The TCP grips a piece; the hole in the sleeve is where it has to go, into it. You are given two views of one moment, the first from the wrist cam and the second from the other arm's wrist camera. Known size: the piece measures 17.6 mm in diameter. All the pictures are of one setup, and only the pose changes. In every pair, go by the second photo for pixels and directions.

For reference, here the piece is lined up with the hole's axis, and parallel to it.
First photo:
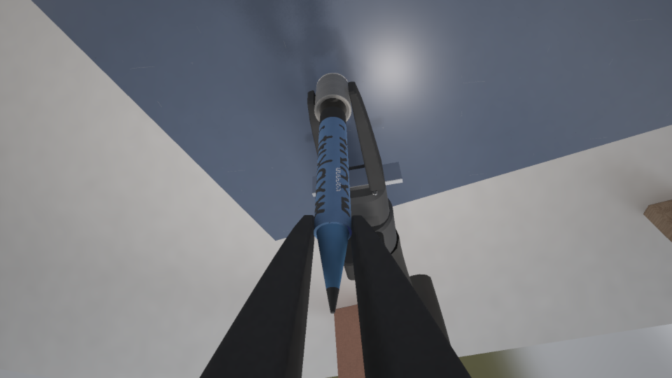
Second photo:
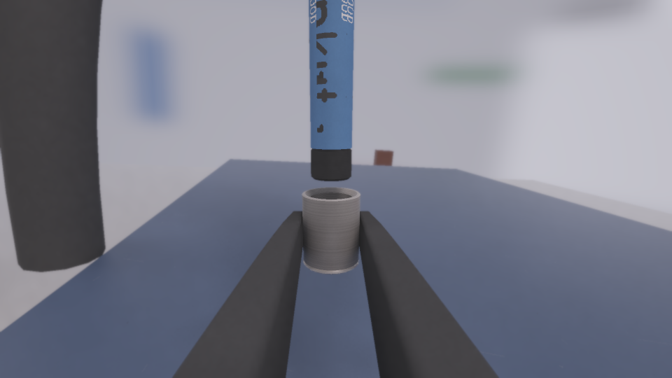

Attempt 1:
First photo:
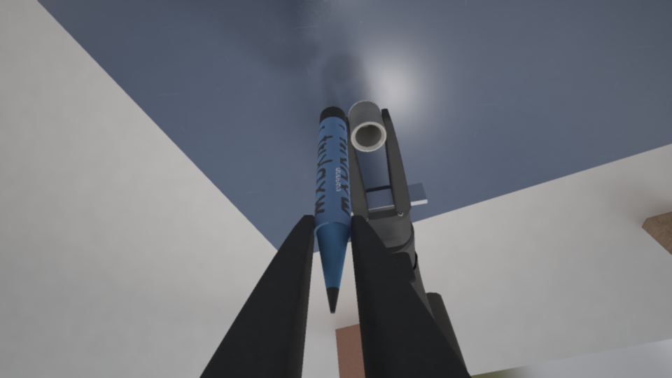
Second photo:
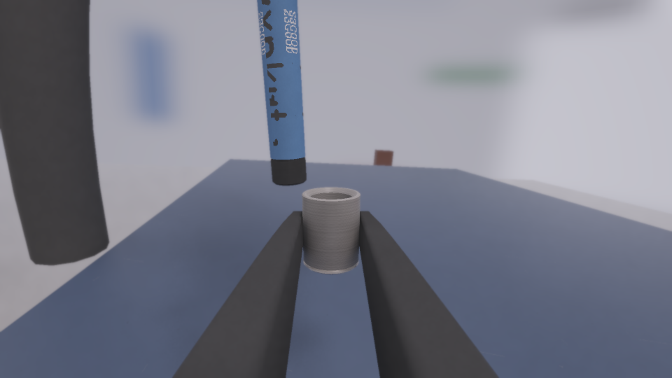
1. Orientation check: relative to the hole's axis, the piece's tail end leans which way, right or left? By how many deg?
left, 2°

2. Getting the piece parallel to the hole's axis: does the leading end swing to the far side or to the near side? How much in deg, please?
near side, 3°

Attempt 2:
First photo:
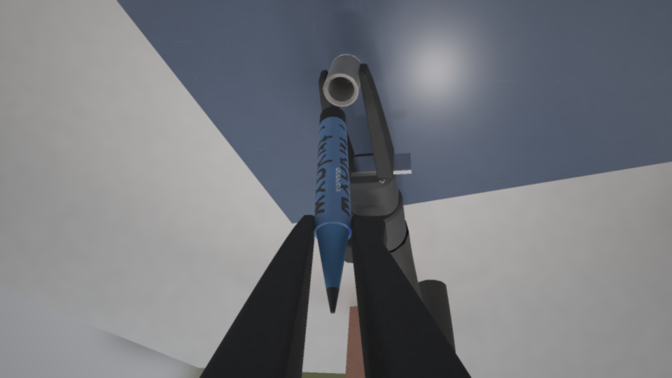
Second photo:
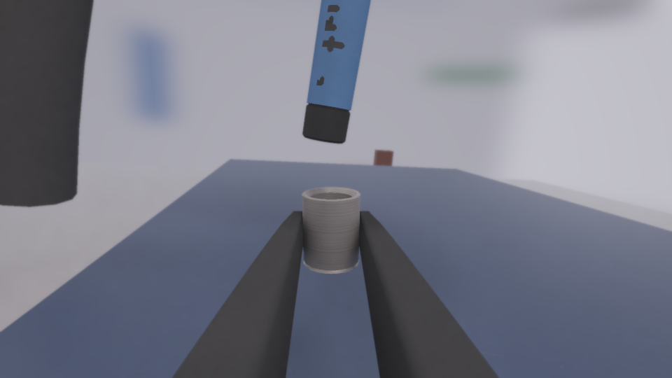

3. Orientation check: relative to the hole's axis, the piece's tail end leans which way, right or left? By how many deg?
right, 10°

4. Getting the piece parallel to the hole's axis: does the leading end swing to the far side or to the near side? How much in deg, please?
near side, 2°

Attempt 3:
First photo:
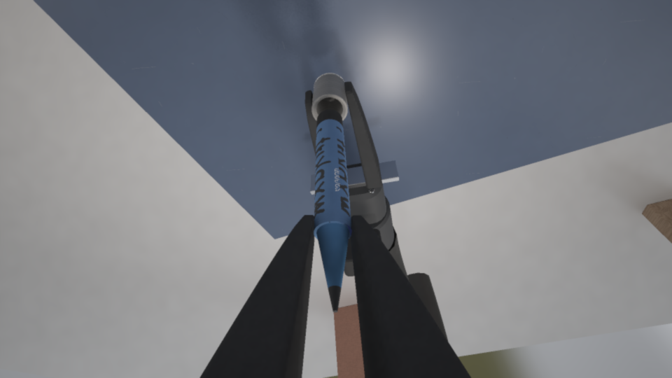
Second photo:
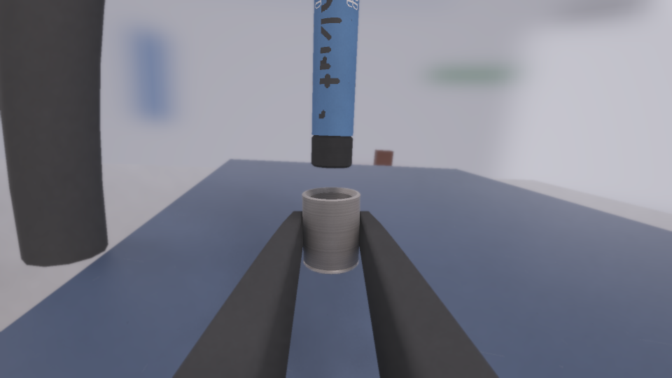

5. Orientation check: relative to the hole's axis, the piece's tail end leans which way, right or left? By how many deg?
right, 2°

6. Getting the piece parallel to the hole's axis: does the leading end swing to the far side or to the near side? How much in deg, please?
far side, 1°

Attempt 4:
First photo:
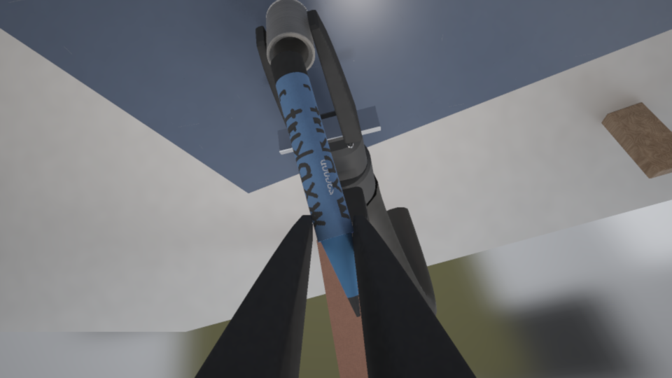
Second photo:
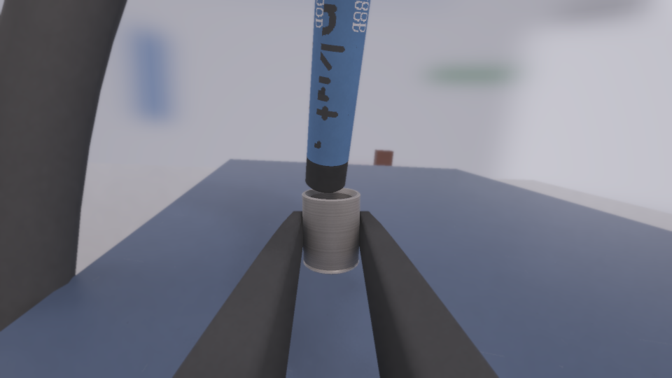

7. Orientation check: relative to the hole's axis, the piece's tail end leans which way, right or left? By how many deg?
right, 5°

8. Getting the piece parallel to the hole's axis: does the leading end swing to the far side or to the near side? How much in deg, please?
near side, 19°
